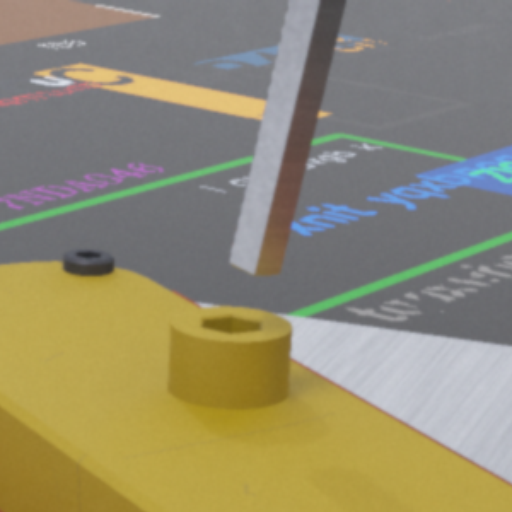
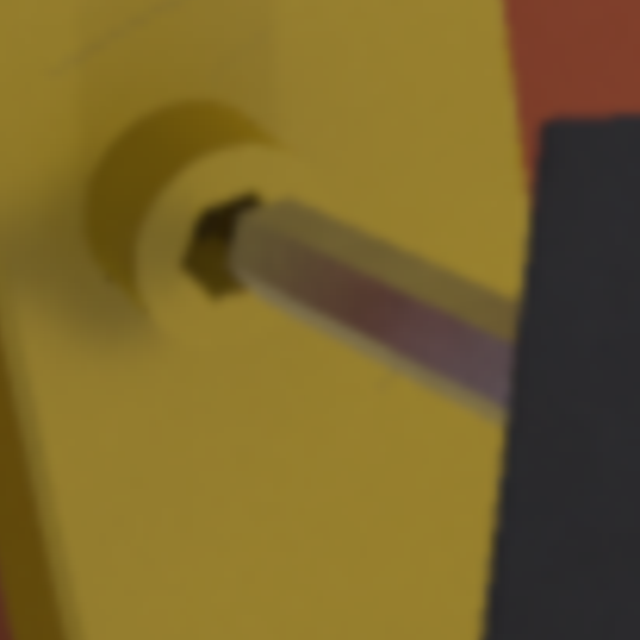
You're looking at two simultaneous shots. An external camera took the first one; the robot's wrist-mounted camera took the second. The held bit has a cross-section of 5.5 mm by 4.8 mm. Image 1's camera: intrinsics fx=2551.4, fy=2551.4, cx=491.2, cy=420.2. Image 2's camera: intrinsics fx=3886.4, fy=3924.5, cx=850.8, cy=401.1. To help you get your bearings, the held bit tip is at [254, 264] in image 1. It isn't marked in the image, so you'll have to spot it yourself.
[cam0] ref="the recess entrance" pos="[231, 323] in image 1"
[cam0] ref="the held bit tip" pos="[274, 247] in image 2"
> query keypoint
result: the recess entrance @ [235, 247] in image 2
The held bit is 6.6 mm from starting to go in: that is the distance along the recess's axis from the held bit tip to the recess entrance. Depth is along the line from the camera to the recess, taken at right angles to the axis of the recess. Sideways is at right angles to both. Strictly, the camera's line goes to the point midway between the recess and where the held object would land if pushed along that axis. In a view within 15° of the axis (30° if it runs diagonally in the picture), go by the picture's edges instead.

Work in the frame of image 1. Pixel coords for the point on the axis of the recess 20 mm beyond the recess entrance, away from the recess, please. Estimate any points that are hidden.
[241, 118]
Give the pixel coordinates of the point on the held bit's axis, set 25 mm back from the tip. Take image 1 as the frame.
[313, 19]
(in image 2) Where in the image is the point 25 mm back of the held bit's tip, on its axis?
[464, 341]
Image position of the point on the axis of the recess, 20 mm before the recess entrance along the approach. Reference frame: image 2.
[411, 399]
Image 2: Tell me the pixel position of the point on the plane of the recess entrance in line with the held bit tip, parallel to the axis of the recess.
[218, 200]
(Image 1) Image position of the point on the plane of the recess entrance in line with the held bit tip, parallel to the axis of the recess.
[251, 332]
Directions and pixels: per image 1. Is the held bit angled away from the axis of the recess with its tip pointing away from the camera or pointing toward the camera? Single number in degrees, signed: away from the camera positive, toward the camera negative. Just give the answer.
11
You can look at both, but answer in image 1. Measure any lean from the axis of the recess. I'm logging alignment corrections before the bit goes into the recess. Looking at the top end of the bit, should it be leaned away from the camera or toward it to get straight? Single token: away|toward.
away
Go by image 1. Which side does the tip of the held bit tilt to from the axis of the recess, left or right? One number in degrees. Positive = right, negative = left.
-9
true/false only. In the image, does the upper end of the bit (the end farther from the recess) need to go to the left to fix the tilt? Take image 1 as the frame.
true
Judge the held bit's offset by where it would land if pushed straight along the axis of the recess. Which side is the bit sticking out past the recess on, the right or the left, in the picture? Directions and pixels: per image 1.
right
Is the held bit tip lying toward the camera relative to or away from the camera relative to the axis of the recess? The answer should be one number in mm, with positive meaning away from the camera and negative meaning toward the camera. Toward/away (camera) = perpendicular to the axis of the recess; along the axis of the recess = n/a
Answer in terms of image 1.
-2.4
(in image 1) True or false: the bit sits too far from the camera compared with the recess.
False
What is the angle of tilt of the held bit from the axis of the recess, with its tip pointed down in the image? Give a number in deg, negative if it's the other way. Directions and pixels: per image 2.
5
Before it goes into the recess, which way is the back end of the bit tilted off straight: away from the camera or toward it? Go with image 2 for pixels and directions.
The back end is tilted 13° toward the camera.
